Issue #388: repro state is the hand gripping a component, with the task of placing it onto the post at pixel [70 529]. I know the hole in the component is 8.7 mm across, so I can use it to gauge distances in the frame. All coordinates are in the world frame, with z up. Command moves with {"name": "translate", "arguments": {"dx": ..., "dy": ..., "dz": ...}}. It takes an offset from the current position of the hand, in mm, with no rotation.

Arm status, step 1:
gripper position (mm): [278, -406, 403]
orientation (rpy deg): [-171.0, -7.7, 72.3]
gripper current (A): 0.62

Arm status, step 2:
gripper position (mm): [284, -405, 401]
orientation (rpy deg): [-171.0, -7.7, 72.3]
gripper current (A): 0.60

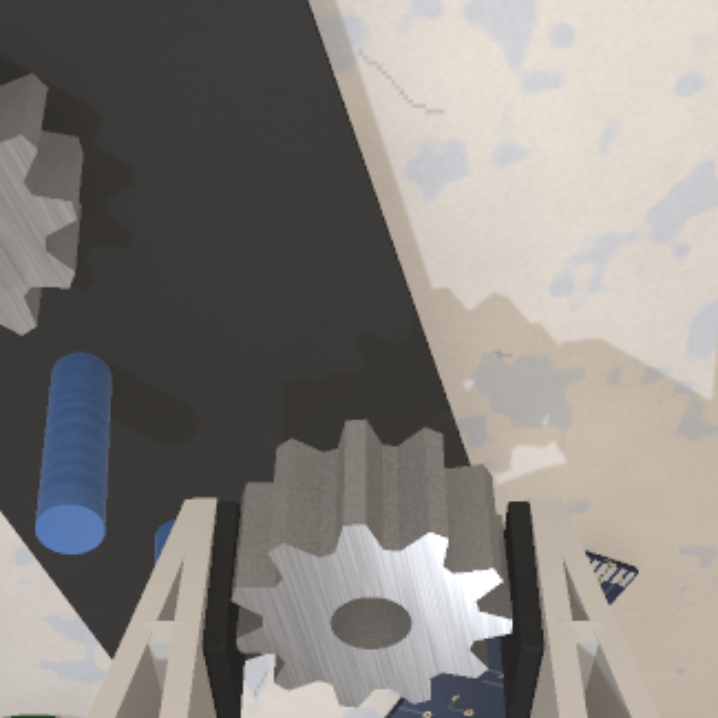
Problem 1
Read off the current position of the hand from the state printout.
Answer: [284, -405, 401]

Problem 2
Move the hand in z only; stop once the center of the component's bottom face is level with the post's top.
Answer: {"name": "translate", "arguments": {"dx": 0, "dy": 0, "dz": -4}}
